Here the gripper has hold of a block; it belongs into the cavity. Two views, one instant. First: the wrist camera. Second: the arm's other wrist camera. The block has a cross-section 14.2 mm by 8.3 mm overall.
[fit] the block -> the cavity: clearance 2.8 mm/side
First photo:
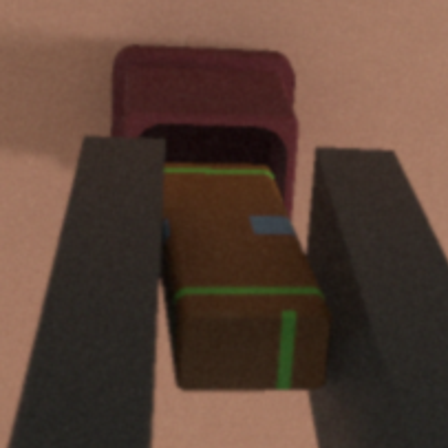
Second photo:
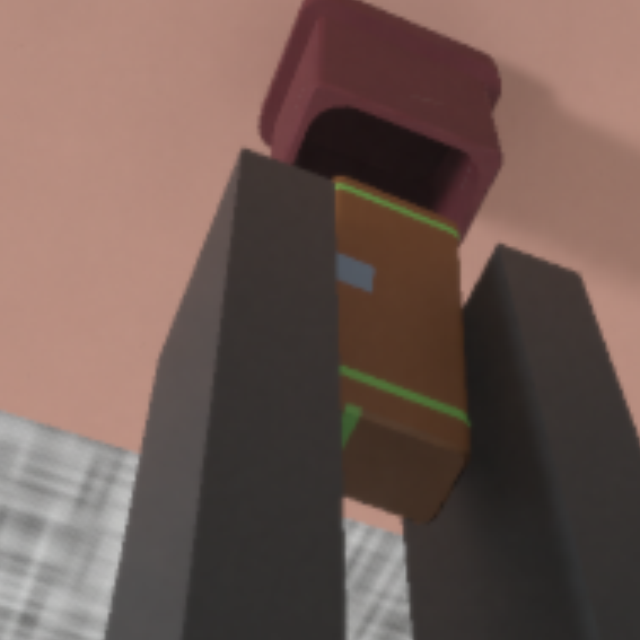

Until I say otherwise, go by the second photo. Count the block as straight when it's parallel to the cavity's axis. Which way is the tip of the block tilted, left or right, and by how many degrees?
Right, 3 degrees
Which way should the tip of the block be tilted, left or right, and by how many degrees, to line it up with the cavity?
Left, 3 degrees
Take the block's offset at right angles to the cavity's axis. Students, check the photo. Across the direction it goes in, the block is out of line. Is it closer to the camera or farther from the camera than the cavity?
Farther
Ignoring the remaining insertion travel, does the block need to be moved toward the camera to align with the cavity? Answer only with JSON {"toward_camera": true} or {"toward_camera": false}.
{"toward_camera": true}
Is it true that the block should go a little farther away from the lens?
No
